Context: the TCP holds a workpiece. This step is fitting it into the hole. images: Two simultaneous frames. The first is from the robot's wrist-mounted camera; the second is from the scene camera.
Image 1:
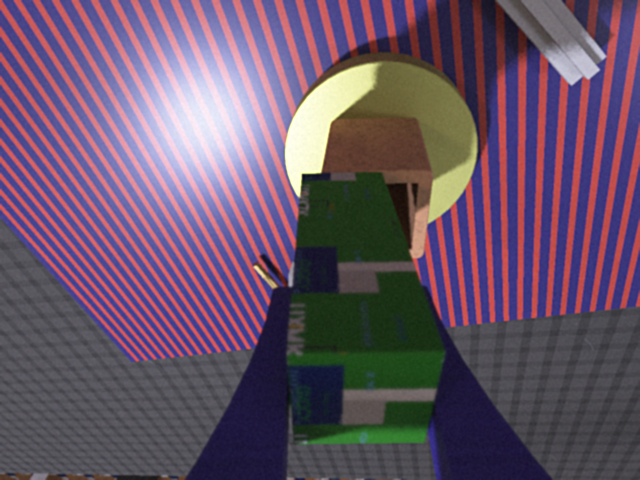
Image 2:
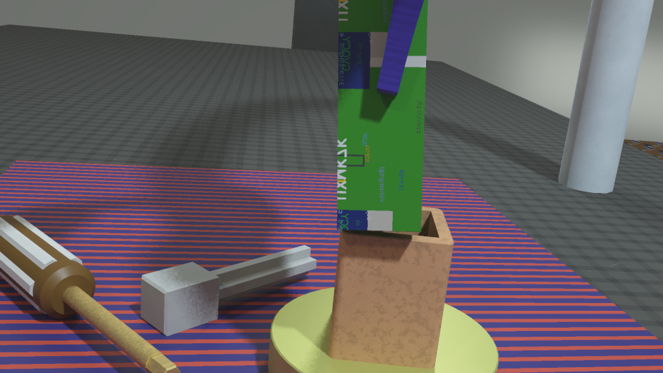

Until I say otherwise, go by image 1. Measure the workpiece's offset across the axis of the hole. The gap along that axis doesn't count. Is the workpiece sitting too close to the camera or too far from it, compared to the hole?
Too close
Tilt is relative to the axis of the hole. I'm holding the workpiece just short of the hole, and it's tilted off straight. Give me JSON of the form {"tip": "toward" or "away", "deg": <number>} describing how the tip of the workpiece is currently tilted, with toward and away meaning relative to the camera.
{"tip": "away", "deg": 5.4}
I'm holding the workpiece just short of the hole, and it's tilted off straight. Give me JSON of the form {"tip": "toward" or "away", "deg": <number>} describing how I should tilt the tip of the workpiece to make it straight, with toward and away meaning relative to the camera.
{"tip": "toward", "deg": 5.4}
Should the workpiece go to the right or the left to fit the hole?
It should go to the right.
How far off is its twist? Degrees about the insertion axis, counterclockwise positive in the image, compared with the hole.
-2.8
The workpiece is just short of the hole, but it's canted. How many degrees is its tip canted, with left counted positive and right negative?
+5.9°
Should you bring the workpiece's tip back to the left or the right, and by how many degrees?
The right, 5.9°
